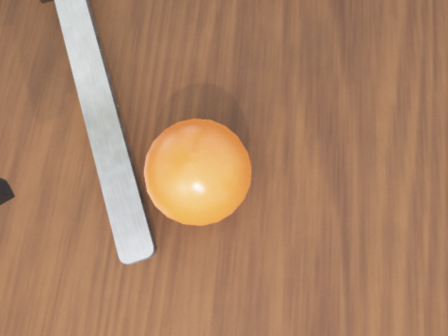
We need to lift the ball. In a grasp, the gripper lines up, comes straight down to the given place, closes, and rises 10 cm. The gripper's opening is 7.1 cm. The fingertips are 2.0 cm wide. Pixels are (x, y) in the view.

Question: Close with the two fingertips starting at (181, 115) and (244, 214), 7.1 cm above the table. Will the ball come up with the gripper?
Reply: No.
